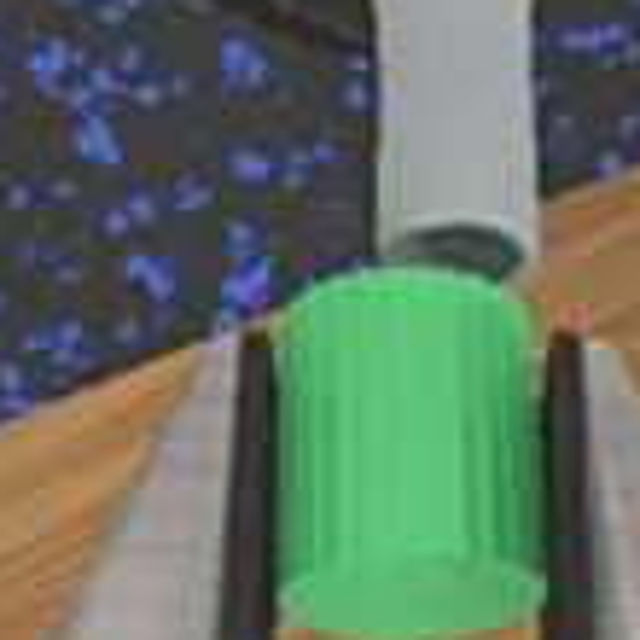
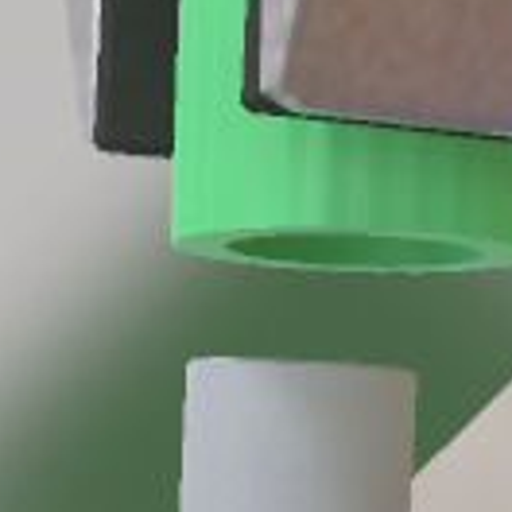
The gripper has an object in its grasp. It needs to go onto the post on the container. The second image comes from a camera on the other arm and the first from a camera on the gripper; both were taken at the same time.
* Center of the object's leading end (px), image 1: (403, 331)
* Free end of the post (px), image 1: (459, 259)
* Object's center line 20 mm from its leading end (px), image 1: (412, 576)
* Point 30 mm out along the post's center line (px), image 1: (466, 625)
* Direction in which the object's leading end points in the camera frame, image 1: [-0.03, -0.89, 0.46]
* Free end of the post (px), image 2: (302, 365)
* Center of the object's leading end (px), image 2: (354, 251)
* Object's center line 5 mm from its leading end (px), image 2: (357, 158)
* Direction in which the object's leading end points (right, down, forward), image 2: [-0.04, 1.00, -0.02]
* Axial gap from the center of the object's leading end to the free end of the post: 6 mm
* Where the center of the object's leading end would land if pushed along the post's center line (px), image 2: (349, 364)
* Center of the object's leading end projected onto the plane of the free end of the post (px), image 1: (402, 264)
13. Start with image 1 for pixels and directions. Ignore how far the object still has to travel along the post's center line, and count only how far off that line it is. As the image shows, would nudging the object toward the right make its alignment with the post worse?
No
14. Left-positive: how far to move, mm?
-4 mm
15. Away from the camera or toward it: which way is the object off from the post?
away
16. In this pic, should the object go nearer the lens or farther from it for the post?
Nearer
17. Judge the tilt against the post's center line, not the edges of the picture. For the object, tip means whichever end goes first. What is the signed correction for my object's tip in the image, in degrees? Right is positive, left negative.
1.7°
